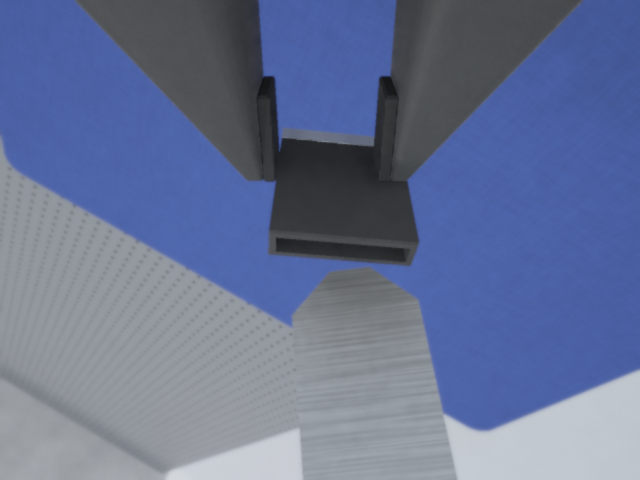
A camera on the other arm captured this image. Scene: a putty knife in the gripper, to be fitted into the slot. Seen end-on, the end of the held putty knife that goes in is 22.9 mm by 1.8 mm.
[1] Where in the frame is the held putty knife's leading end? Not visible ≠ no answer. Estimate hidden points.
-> [349, 270]
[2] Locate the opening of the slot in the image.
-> [342, 250]
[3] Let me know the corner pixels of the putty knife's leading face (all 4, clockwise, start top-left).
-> [329, 271], [369, 266], [369, 268], [329, 273]
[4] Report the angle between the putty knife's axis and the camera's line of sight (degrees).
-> 64°
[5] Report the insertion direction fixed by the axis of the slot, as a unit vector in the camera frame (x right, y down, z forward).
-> [0.01, -0.71, 0.70]
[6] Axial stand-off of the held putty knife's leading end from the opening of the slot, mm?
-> 1.1 mm
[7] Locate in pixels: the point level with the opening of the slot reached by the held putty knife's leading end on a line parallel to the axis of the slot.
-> [349, 265]
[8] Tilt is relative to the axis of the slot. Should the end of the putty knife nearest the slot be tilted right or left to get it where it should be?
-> right
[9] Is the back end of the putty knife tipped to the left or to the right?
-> right
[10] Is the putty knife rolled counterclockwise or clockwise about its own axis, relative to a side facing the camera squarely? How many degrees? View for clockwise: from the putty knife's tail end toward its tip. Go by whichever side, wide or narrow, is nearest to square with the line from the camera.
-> Clockwise, 1°
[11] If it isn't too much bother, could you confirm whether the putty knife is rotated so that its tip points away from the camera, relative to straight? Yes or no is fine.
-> No
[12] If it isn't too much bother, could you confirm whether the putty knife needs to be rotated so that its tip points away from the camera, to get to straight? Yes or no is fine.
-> Yes
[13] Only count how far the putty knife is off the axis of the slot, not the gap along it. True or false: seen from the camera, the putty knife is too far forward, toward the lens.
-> False
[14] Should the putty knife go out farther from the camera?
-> No
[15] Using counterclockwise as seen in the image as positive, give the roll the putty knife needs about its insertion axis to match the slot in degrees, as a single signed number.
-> -12
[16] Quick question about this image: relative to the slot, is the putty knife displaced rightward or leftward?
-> It's displaced rightward.
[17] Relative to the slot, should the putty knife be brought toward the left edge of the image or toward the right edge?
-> It should be brought toward the left edge.
